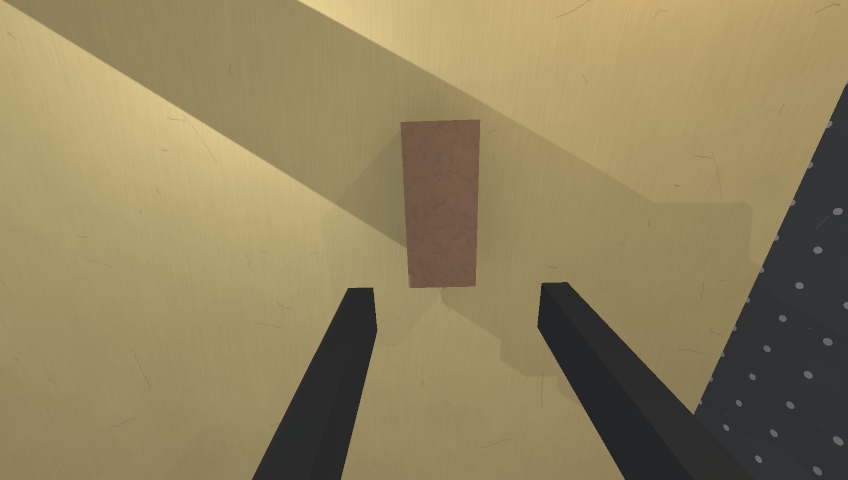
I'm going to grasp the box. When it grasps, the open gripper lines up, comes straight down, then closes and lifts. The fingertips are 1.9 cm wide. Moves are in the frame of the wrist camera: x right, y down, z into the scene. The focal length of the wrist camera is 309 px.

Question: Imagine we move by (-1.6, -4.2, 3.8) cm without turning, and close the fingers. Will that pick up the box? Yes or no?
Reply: Yes
